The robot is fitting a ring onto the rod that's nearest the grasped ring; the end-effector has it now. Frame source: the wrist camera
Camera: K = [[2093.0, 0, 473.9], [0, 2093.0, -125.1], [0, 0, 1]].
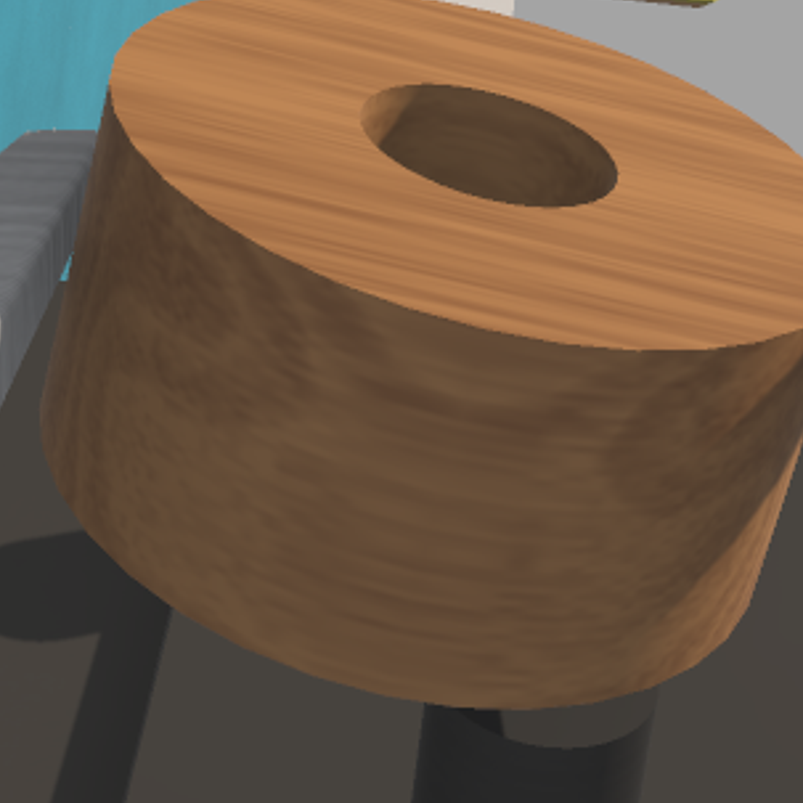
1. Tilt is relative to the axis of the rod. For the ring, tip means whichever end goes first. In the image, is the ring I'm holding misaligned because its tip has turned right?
No
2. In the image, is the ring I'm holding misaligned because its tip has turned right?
No
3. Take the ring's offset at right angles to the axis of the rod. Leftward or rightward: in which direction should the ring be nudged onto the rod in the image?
Rightward
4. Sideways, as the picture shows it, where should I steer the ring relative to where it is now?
Further right
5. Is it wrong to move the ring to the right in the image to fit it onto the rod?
No
